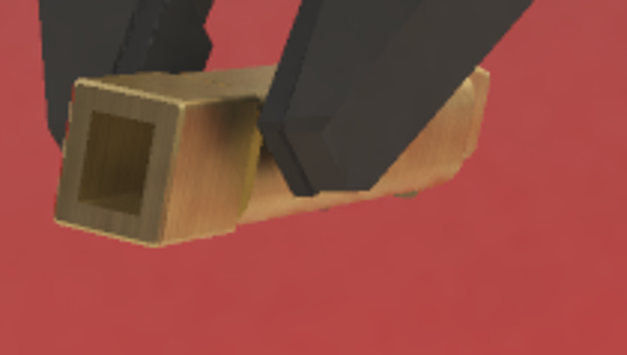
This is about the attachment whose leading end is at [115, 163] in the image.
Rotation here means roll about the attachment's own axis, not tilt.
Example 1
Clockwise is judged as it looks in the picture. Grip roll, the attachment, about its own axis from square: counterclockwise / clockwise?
Clockwise
